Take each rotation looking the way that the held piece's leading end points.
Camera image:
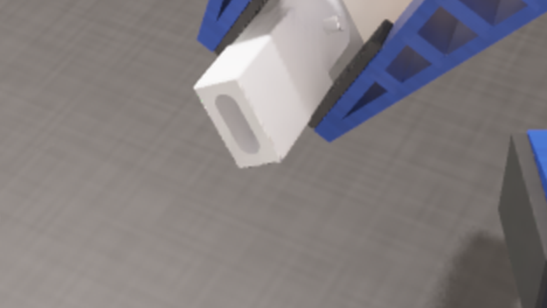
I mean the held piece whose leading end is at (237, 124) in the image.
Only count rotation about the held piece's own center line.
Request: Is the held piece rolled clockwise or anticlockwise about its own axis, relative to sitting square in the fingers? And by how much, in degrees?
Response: Anticlockwise, 31°
